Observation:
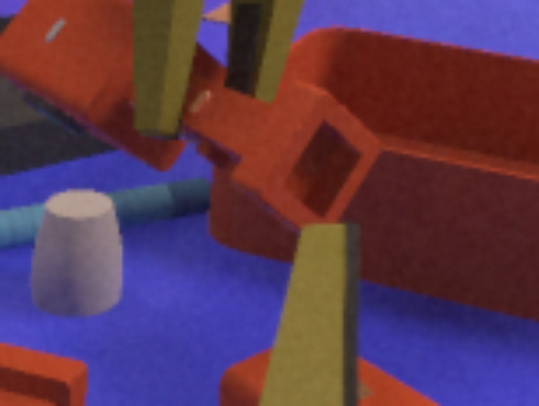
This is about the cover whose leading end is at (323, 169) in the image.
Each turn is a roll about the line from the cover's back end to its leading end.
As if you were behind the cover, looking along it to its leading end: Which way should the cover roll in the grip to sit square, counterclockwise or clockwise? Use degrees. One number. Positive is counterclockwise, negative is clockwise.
-20
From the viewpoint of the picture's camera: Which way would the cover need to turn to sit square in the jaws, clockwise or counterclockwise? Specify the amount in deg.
Counterclockwise, 20 degrees
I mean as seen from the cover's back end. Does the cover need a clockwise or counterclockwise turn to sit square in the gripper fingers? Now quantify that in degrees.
Clockwise, 20 degrees
